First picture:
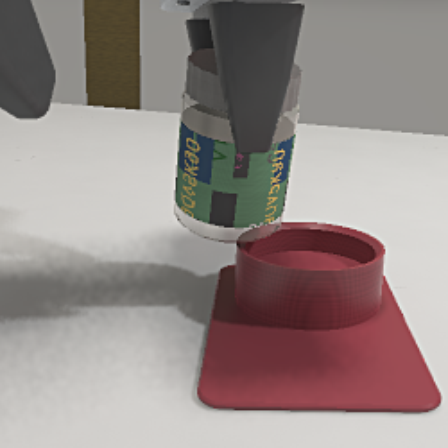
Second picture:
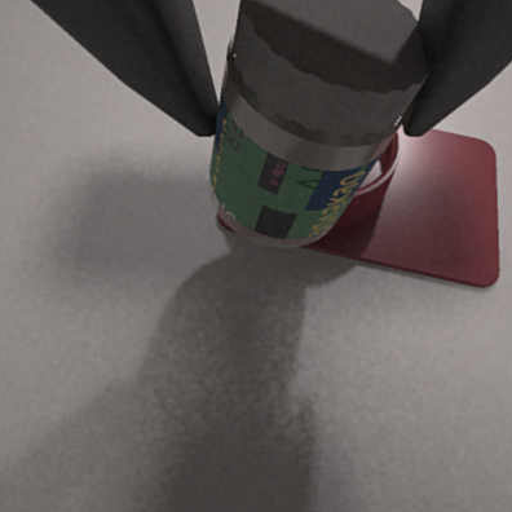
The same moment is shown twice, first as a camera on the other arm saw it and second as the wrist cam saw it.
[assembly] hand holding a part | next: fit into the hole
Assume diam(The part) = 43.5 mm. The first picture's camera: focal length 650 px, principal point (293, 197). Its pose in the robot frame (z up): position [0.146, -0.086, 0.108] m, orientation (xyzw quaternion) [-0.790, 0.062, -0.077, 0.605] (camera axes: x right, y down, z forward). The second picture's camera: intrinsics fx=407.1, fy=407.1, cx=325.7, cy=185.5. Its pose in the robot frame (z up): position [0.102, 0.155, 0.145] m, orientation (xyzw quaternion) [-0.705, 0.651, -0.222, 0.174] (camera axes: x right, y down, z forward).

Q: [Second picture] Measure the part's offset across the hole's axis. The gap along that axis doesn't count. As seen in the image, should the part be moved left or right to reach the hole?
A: Right

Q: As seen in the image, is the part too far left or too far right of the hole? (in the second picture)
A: Too far left

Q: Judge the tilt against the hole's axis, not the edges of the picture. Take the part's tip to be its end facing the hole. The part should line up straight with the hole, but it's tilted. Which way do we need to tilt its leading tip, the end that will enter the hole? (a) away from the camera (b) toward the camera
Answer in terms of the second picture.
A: a

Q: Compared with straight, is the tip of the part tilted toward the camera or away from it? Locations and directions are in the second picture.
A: The tip is tilted 3° toward the camera.

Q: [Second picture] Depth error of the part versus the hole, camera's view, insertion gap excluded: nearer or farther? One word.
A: nearer

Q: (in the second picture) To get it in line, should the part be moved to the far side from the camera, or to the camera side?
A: To the far side from the camera, 31 mm.

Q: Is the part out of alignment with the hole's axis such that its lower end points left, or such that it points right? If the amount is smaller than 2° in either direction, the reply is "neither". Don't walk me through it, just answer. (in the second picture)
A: Left
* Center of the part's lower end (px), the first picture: (228, 217)
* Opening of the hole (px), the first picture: (310, 243)
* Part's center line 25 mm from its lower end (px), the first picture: (234, 160)
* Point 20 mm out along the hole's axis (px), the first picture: (313, 194)
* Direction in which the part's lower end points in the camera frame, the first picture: [-0.14, 0.88, 0.45]
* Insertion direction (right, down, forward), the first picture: [-0.05, 0.97, 0.26]
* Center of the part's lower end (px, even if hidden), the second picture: (277, 189)
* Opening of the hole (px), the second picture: (327, 133)
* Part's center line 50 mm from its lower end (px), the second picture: (323, 71)
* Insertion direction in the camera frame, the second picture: [-0.09, 0.53, 0.84]
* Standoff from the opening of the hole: 7 mm
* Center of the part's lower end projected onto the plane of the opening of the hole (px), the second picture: (277, 199)
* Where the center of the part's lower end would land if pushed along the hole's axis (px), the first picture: (227, 232)

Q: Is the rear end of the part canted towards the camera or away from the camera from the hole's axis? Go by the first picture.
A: Towards

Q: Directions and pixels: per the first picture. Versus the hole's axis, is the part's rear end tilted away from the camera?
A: No

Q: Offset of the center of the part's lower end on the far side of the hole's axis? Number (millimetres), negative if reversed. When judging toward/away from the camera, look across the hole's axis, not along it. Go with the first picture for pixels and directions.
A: 10

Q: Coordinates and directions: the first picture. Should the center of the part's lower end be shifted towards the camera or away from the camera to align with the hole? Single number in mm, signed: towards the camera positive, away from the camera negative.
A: 10
